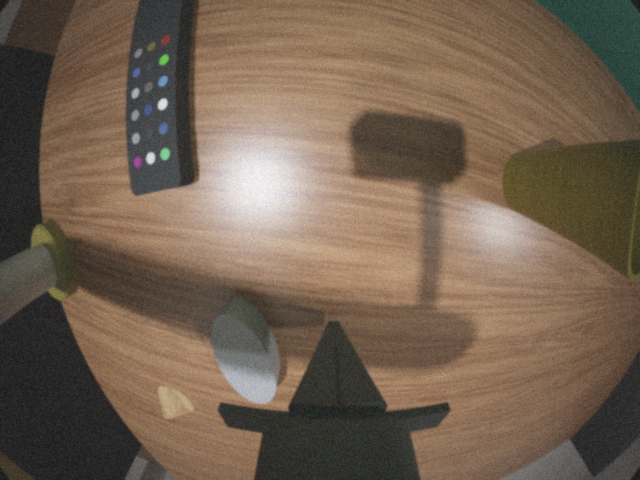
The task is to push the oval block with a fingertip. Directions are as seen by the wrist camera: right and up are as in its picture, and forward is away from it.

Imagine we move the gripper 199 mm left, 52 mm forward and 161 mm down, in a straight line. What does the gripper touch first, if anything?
The oval block

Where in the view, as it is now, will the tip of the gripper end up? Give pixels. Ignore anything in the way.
(169, 414)
